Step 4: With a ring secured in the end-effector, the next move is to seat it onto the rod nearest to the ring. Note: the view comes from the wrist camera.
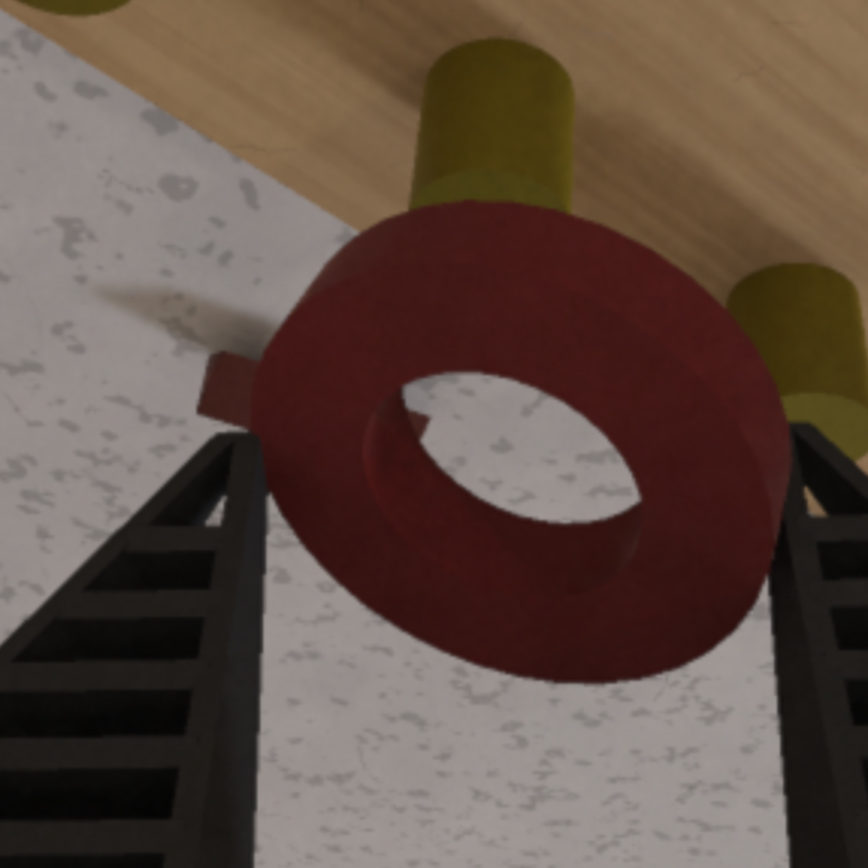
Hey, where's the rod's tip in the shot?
(489, 226)
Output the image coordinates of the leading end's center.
(532, 418)
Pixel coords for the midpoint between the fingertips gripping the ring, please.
(513, 440)
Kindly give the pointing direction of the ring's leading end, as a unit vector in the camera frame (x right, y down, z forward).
[0.32, -0.51, 0.80]
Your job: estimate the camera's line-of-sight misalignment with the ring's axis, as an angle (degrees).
44.2 degrees
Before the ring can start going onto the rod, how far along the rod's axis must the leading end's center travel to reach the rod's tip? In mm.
19.4 mm
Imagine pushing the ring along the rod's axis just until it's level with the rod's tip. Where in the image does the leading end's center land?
(539, 244)
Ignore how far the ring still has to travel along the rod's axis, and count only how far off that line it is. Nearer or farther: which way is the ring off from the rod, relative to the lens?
Farther
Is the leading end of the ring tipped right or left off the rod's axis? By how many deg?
Right, 15.9 degrees
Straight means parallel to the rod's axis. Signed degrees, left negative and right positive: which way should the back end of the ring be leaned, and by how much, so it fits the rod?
+15.9°
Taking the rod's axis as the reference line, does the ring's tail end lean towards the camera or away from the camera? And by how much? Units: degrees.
Towards, 13.1 degrees
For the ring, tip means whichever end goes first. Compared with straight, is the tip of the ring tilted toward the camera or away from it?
The tip is tilted 13.1° away from the camera.
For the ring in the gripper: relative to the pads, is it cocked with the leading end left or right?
Right
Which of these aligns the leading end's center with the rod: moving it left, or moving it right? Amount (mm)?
Left, 4.8 mm
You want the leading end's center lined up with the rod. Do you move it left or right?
Left
